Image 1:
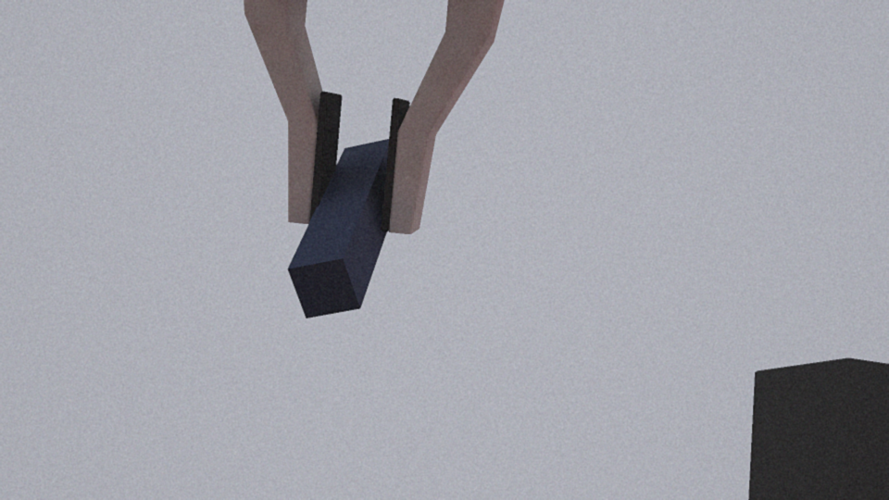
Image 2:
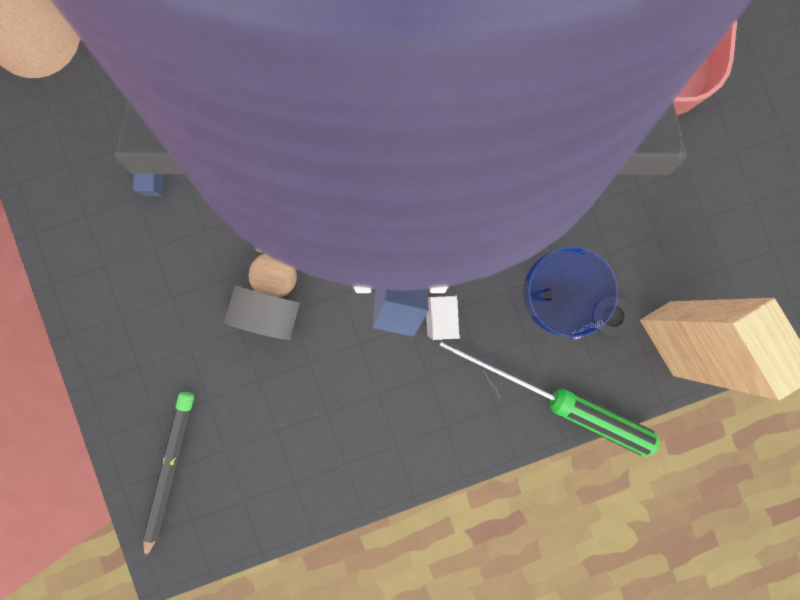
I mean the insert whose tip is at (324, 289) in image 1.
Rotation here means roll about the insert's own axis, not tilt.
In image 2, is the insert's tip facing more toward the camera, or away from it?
away
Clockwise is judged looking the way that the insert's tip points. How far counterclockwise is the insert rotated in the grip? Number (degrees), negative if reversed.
-18.4
